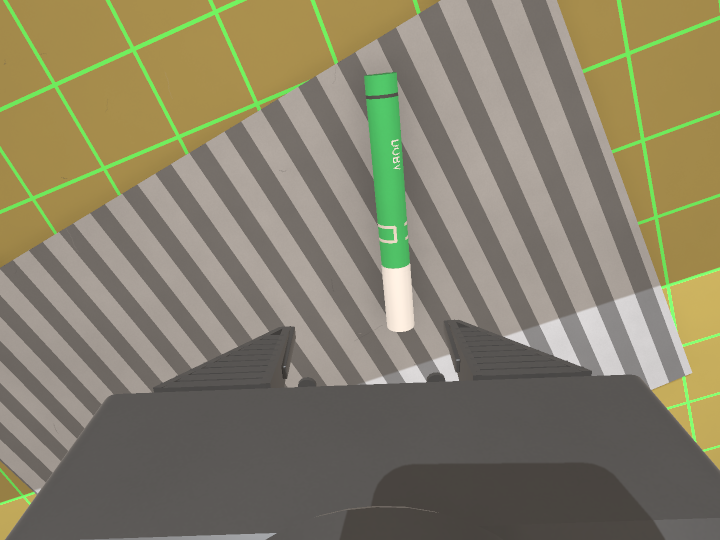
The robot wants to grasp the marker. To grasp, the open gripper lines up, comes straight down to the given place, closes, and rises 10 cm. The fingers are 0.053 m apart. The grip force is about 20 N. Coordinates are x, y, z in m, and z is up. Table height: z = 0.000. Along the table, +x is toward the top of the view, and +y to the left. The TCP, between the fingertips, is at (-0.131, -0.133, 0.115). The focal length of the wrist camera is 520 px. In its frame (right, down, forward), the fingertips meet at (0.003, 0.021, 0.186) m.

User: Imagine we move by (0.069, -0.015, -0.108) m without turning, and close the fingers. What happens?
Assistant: It's held firmly, and lifts cleanly.

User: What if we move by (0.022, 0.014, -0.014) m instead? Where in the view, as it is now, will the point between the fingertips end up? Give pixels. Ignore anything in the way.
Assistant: (329, 256)

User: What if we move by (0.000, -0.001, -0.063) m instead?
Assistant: (368, 262)
